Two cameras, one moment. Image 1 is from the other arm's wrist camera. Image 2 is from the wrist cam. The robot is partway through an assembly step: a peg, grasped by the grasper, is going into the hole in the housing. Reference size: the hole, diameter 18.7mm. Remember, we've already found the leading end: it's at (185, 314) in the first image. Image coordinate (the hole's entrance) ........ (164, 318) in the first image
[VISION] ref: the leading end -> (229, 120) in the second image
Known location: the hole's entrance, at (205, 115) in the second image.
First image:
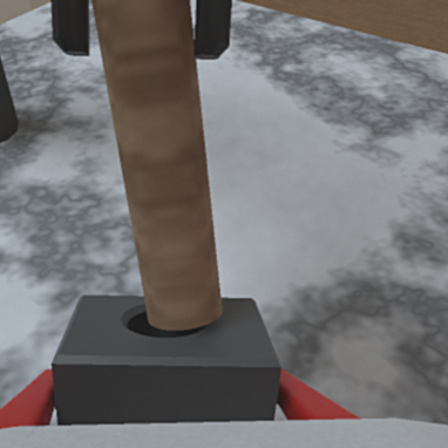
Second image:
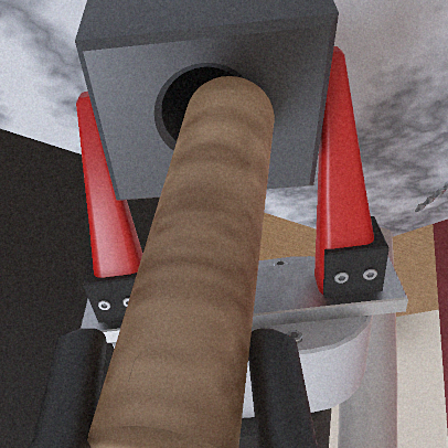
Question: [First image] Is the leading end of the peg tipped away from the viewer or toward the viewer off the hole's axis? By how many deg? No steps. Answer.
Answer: Toward, 0.3 degrees
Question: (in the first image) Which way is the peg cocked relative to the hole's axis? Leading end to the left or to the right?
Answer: Right
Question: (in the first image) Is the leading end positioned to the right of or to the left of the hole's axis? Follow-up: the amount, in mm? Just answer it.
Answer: Right, 4.9 mm
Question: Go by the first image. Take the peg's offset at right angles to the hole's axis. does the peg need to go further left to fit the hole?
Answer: yes
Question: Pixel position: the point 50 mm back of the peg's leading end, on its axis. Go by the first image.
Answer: (152, 85)
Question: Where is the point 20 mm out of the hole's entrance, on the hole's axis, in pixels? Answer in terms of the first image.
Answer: (166, 238)
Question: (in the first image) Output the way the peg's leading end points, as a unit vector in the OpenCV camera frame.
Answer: [0.13, 0.88, 0.45]
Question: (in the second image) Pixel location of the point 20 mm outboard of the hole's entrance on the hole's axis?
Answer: (207, 175)
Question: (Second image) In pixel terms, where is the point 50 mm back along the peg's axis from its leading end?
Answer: (191, 307)
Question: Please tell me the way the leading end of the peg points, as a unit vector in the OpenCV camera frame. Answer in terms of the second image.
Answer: [0.17, -0.80, 0.57]
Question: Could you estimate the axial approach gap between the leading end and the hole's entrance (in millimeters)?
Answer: 1.6 mm
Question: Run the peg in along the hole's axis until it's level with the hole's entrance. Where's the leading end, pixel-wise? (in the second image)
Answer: (229, 116)
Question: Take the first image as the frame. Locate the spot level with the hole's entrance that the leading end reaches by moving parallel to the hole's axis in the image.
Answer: (184, 320)
